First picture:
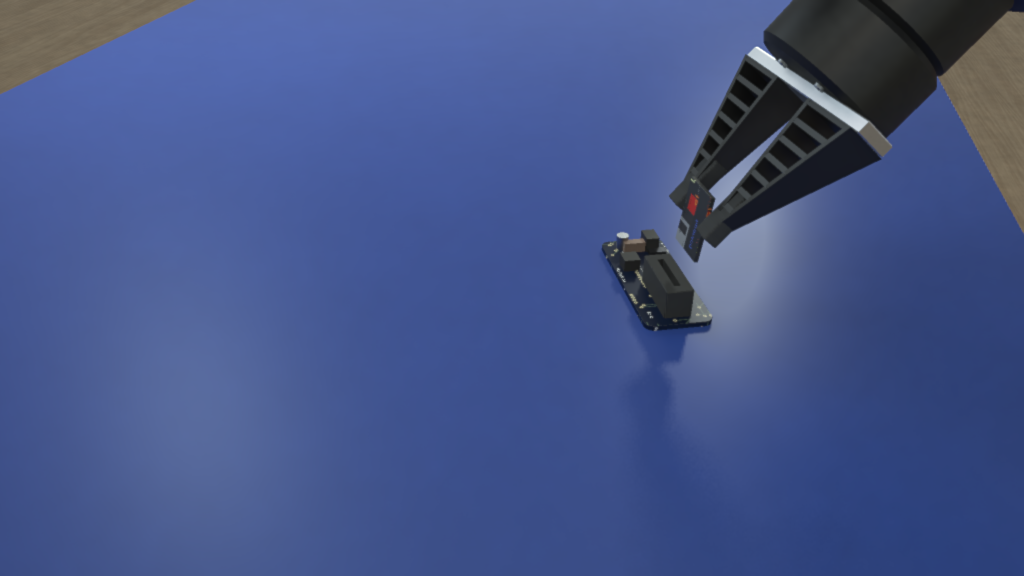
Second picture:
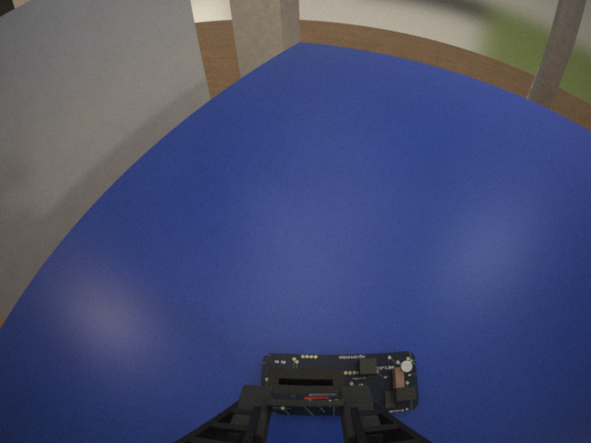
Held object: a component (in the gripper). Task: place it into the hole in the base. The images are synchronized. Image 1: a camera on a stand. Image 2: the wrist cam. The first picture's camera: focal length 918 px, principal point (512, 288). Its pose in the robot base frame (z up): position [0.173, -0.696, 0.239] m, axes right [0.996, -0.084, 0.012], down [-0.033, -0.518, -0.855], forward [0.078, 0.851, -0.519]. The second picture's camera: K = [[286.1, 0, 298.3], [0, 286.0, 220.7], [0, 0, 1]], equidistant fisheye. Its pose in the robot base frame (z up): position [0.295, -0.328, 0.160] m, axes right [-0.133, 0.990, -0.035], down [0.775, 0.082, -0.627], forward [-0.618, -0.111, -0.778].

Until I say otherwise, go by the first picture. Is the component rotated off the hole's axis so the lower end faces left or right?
Left

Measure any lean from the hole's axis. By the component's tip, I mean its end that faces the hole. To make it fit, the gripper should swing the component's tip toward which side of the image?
Right

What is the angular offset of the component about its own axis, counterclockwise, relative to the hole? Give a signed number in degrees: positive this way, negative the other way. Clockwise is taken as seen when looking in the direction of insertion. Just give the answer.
1.0

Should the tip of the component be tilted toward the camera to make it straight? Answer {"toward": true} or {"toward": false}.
{"toward": false}

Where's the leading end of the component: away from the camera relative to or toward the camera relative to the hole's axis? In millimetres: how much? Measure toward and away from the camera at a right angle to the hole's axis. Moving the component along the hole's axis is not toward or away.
Away, 3 mm

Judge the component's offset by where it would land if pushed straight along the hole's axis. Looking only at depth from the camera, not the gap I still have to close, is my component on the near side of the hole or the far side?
It's on the far side.
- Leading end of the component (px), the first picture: (686, 250)
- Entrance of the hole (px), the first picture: (668, 272)
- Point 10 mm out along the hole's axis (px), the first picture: (670, 253)
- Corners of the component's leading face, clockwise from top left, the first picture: (675, 238), (679, 238), (697, 262), (693, 262)
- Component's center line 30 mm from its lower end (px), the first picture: (702, 190)
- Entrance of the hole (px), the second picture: (305, 382)
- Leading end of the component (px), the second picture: (305, 396)
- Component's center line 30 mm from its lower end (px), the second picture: (305, 403)
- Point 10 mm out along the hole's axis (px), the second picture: (305, 379)
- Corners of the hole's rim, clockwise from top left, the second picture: (278, 378), (332, 379), (332, 385), (278, 384)
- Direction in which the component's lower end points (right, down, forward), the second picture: [0.02, 0.51, 0.86]
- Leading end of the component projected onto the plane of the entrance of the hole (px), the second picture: (306, 397)
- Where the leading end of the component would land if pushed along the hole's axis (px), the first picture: (683, 270)
